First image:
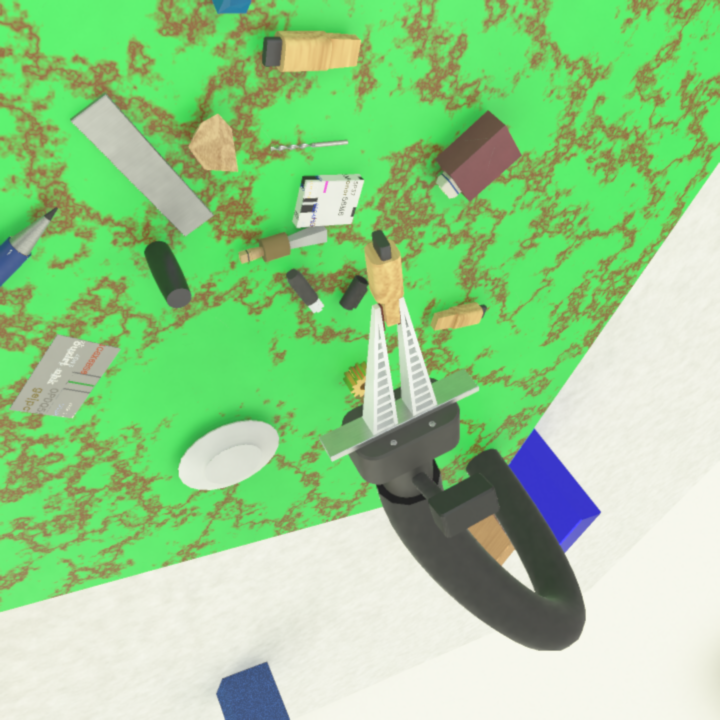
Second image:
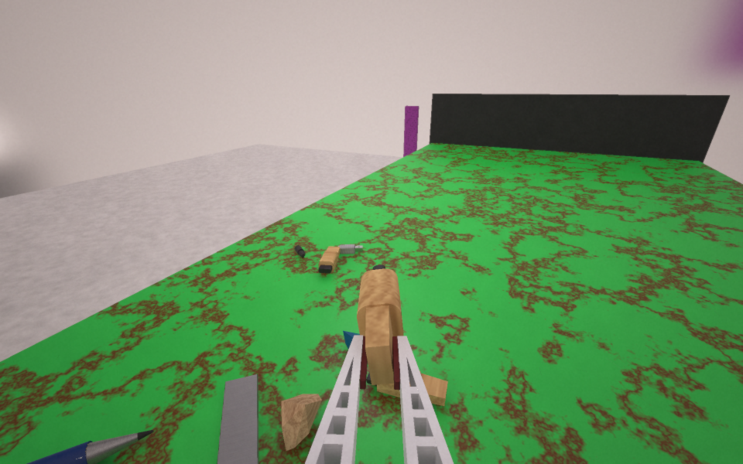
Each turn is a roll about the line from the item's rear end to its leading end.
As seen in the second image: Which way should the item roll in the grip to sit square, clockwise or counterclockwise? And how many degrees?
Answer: clockwise, 8°

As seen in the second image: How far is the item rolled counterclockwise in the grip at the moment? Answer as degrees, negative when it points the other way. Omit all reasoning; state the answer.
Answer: +8

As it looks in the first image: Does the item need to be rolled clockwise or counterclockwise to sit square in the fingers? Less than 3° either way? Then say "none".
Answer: counterclockwise

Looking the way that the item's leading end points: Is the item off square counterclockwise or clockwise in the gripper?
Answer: counterclockwise
